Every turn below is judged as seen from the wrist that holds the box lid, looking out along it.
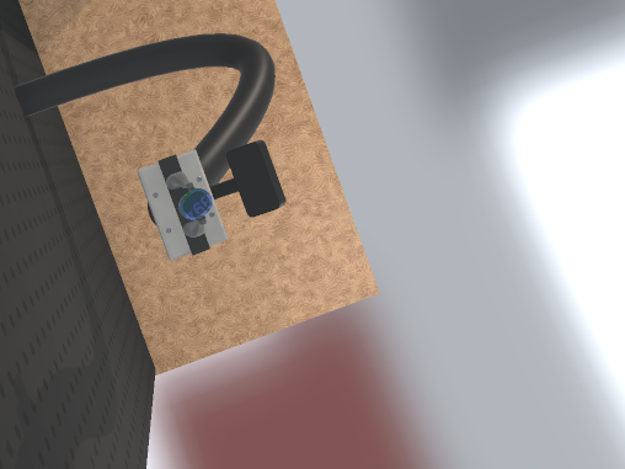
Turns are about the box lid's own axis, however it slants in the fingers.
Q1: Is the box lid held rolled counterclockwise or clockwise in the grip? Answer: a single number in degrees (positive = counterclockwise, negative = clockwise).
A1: -21
